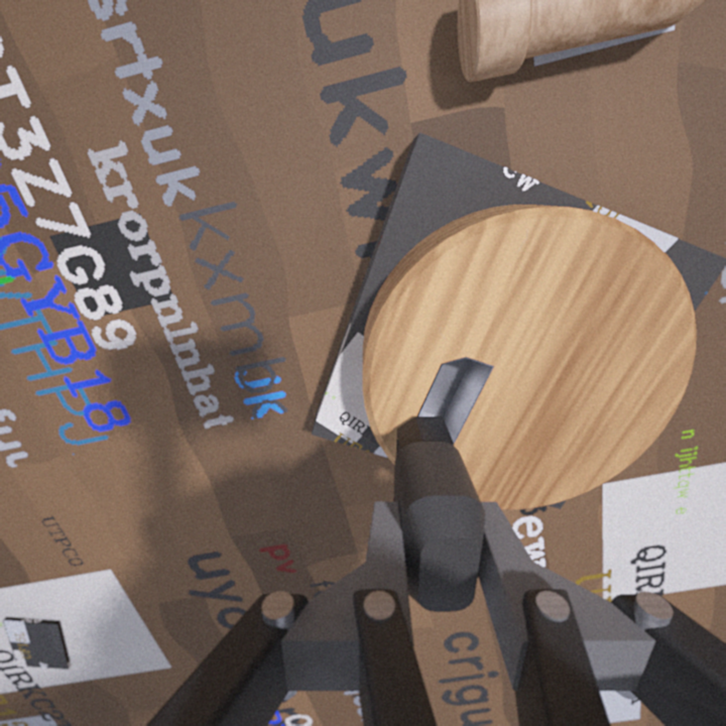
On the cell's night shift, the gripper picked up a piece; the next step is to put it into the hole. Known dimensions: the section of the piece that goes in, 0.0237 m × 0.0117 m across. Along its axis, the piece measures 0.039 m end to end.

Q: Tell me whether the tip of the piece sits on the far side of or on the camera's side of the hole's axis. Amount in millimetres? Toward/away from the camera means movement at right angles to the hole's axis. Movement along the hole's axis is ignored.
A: 12 mm to the far side
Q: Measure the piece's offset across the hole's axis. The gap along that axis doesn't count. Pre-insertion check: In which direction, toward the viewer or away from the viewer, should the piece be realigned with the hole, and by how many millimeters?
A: Toward the viewer, 12 mm
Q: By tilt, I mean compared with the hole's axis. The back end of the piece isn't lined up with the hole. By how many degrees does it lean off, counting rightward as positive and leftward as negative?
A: +2°
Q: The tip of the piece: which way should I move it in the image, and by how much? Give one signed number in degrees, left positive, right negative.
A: -2°
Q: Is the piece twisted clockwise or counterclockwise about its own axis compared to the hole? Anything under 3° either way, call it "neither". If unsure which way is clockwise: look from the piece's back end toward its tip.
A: Counterclockwise
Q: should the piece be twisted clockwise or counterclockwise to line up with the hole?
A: clockwise
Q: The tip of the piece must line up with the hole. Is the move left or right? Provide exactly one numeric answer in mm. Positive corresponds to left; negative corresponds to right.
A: -12
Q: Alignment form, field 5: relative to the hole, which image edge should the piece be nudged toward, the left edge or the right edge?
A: Right edge
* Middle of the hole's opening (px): [450, 400]
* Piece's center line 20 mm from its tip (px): [430, 505]
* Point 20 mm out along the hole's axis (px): [468, 443]
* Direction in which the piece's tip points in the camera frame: [-0.02, -0.36, 0.93]
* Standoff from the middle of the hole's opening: 2 mm
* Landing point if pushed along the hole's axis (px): [416, 451]
